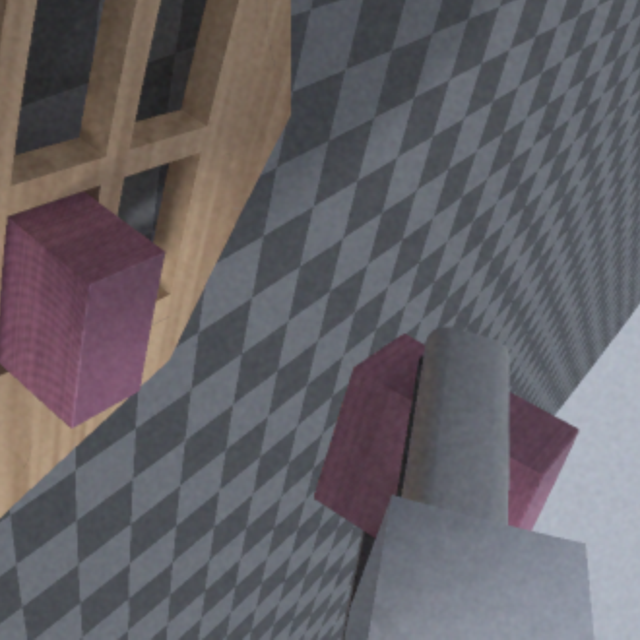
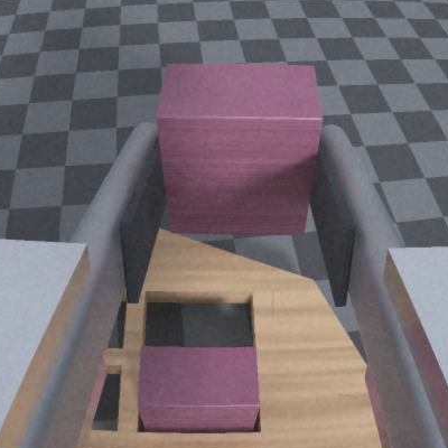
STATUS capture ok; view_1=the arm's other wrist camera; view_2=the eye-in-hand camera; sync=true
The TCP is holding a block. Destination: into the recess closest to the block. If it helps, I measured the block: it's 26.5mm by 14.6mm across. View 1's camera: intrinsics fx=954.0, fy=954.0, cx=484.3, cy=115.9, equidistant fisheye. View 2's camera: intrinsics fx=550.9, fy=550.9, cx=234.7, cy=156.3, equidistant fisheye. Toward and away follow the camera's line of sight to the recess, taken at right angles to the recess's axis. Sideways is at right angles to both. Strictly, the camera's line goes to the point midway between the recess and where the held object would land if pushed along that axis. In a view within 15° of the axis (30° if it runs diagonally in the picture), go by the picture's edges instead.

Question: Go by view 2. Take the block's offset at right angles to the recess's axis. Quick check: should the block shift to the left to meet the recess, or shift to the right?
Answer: It should shift to the left.

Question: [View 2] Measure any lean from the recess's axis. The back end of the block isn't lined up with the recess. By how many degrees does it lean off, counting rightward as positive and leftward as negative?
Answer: -3°

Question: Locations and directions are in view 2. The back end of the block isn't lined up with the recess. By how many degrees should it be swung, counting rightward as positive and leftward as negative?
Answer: +3°

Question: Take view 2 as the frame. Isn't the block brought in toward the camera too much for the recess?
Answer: No

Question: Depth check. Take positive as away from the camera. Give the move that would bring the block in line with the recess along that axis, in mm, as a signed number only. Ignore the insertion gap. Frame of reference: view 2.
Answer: -3.8

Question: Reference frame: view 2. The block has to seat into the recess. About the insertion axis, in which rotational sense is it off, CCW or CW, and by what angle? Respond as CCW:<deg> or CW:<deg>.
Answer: CW:3

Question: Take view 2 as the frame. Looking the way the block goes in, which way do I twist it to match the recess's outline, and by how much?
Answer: Counterclockwise, 3°
